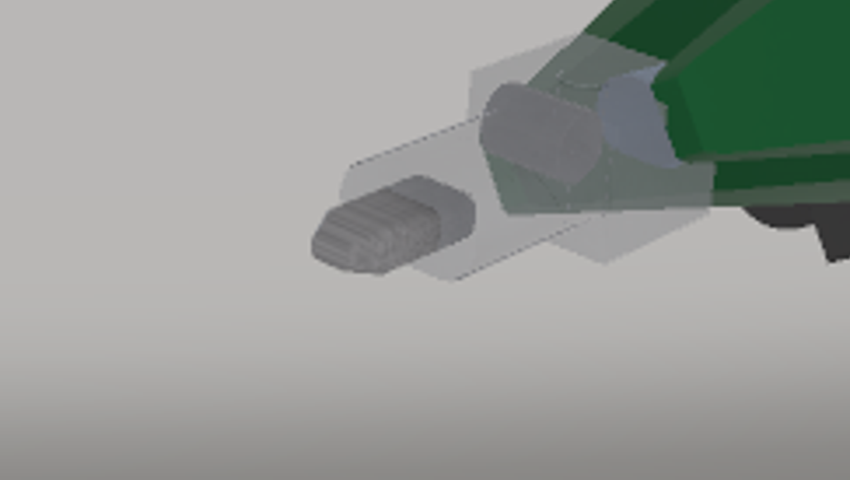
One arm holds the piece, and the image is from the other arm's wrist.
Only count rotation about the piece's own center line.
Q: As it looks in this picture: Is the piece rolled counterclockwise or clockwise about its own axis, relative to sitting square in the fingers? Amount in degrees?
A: clockwise, 31.4°

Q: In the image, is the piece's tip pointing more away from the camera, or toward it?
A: toward

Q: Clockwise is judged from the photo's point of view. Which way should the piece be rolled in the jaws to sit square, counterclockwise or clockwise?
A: counterclockwise
